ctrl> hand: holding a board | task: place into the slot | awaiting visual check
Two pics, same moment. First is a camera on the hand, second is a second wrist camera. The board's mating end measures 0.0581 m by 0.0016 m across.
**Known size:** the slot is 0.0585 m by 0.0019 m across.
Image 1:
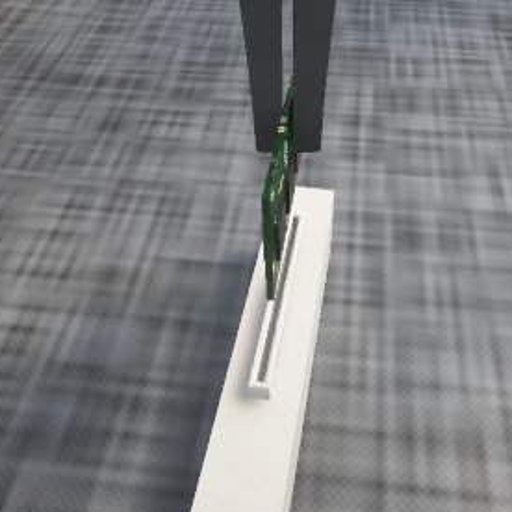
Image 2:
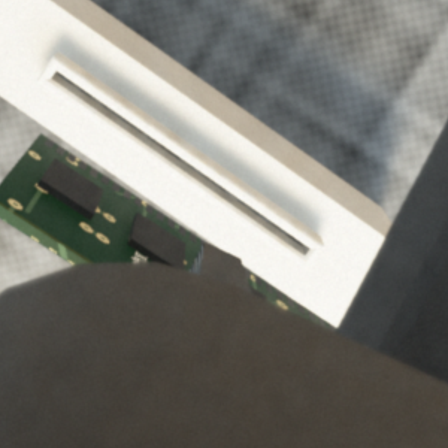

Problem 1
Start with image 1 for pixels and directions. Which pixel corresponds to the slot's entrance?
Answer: [279, 288]
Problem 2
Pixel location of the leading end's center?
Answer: [288, 208]
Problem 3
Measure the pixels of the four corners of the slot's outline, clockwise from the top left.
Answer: [292, 216], [298, 217], [263, 379], [256, 378]
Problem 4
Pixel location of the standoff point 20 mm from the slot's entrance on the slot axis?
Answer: [278, 243]
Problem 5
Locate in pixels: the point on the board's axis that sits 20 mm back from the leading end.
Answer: [288, 149]
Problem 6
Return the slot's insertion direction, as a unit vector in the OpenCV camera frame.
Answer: [0.01, 0.69, 0.72]
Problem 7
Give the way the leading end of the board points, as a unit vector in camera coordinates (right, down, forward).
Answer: [0.01, 0.69, 0.72]
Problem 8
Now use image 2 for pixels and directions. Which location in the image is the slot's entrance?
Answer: [182, 165]
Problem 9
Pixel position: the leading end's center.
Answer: [196, 240]
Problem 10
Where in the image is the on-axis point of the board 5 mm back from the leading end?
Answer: [195, 252]
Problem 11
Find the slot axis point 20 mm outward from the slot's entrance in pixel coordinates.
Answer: [180, 197]
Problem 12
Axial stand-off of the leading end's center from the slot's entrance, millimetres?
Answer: 28.8 mm
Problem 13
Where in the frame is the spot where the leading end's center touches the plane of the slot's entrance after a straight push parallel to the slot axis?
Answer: [196, 187]
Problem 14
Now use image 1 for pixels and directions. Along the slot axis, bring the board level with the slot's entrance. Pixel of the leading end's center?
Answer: [288, 276]
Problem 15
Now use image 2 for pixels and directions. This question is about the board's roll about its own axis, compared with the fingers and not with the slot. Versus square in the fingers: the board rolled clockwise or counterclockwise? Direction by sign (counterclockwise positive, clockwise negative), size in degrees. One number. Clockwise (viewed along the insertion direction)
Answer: -8
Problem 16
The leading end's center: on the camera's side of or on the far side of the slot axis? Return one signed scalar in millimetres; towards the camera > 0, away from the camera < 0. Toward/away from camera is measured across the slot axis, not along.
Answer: -4.1
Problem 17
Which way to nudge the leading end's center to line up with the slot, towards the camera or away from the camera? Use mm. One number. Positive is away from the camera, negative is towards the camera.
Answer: -4.1
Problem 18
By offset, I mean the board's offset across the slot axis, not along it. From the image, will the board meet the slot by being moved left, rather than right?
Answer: Yes
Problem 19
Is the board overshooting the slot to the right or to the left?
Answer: right
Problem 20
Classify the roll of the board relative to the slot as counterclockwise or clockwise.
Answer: counterclockwise
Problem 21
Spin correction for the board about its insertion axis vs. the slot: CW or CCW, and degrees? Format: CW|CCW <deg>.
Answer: CW 2
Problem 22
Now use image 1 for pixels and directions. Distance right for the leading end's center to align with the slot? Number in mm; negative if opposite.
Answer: -2.7
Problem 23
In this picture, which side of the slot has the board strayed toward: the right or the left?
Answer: It has strayed toward the right.
